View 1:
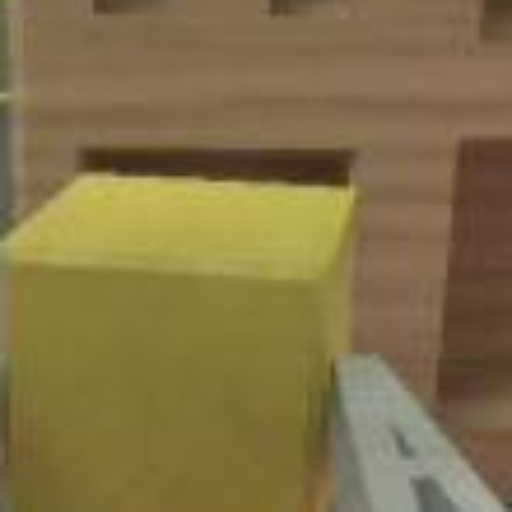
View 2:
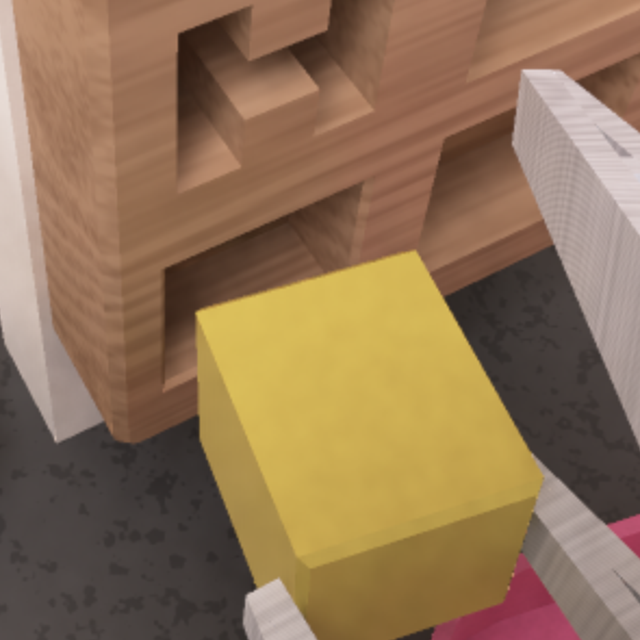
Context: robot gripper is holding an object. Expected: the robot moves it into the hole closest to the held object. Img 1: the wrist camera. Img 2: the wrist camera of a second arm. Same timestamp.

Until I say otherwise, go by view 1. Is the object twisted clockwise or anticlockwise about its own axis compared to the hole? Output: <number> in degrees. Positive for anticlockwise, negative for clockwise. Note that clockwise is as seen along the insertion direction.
0
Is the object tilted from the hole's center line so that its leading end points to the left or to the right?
right
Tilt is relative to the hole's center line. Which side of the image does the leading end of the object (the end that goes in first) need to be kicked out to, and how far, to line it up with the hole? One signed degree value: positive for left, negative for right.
9°
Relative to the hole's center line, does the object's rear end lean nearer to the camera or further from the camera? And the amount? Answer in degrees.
nearer, 6°
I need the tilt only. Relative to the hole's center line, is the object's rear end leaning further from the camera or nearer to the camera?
nearer
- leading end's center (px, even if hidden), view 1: (216, 312)
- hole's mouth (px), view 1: (215, 283)
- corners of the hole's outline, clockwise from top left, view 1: (84, 154), (351, 158), (337, 403), (87, 400)
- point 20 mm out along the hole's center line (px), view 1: (218, 346)
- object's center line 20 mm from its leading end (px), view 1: (186, 364)
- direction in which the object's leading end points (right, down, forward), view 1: [0.17, -0.34, 0.92]
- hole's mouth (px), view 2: (264, 288)
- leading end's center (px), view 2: (299, 341)
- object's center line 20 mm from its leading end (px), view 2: (357, 465)
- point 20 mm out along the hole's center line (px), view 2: (340, 402)
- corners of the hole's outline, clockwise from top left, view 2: (168, 270), (368, 182), (345, 303), (168, 386)
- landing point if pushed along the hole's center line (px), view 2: (264, 288)
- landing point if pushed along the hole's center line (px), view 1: (215, 284)
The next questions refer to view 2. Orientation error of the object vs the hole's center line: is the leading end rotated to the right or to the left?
right
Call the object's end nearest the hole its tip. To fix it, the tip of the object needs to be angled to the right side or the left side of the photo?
It needs to be angled to the left side.
